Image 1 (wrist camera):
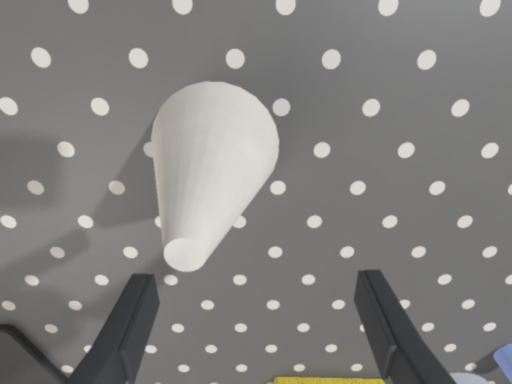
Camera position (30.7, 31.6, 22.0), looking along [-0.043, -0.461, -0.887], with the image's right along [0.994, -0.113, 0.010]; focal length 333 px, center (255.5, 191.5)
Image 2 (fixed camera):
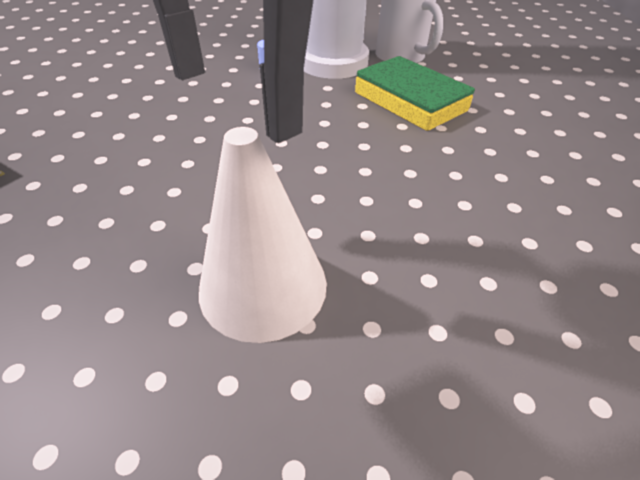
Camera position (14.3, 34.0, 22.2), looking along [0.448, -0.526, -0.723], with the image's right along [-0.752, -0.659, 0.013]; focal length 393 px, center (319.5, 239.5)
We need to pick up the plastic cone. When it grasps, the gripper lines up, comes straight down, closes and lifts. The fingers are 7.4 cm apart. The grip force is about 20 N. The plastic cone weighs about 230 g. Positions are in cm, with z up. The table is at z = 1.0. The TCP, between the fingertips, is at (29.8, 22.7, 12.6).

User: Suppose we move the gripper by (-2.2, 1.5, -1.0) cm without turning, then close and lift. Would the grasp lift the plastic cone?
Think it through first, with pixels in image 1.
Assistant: Open fingertips: (98, 245) and (291, 242)
Their height above the table: 10.6 cm
Way in: clear.
The fingers overlap it by 0.8 cm from their tips.
Width at the pads: 1.9 cm
Once gripped, the pads press on it about 15° from head-on.
Weight: about 230 g
Center of mass: (209, 167), 0.1 cm horizontally from the middle of where it's gripped
The pads can hold that.
Answer: Yes.
